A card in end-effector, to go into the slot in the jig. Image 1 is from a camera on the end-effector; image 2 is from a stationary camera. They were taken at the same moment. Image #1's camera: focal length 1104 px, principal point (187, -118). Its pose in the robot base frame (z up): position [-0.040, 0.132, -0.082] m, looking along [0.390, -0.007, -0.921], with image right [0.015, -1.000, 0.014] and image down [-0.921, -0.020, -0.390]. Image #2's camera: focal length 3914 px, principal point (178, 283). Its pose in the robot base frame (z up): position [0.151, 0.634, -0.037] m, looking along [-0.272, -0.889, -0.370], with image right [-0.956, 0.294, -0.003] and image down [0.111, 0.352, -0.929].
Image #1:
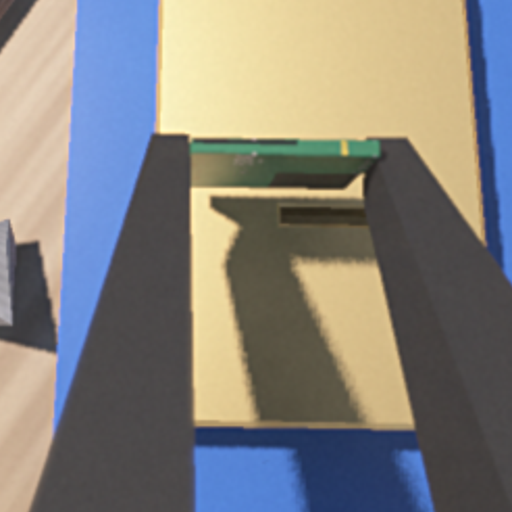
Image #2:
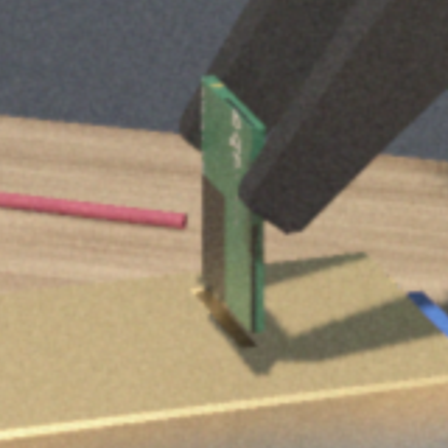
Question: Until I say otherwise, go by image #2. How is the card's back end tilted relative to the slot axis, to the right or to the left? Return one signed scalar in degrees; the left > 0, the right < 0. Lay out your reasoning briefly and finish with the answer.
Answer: Leading end at (232, 304)
30 mm back along its center line: (232, 114)
If it were straight, that would be at (232, 114)
The difference has a component of 0.0 px to the left
At about 6.83 px/mm, that's 0.0 / 6.83 = 0.0 mm
Its back end leans asin(0.0 / 30) = 0° that way
Final answer: 0
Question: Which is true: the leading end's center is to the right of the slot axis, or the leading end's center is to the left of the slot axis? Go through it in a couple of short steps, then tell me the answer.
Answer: Leading end at (232, 304), slot at (225, 316)
Gap along the axis ≈ 8.4 mm
Pushed straight in, it lands at (232, 356)
Its miss has a component of 6.5 px to the right
Scale that way ≈ 6.58 px/mm
Offset = 6.5 / 6.58 = 1.0 mm
Final answer: Right
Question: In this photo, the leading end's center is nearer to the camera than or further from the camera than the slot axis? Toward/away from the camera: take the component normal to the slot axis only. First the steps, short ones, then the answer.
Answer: Leading end at (232, 304), slot at (225, 316)
Gap along the axis ≈ 8.4 mm
Pushed straight in, it lands at (232, 356)
Its miss has a component of 39.5 px nearer to the camera
Scale that way ≈ 2.51 px/mm
Offset = 39.5 / 2.51 = 15.7 mm
Final answer: Nearer
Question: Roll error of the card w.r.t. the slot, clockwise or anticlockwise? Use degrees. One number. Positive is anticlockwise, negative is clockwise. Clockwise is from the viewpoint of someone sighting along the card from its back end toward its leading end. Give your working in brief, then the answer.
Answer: Across its leading end, its midline runs from (225, 304) to (239, 303)
Matched to the slot, that would run from (225, 304) to (239, 303)
So it's rolled about 0°
Final answer: 0
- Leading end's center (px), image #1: (265, 182)
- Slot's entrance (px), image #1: (357, 216)
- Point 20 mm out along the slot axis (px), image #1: (379, 200)
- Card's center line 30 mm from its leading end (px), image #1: (284, 148)
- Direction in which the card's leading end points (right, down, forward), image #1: [-0.01, 0.39, 0.92]
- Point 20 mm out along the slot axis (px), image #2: (225, 194)
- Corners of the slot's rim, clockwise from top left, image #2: (193, 289), (210, 287), (259, 345), (242, 347)
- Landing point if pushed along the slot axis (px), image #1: (261, 189)
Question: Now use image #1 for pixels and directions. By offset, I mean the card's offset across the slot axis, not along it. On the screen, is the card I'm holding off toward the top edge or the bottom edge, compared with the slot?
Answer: top
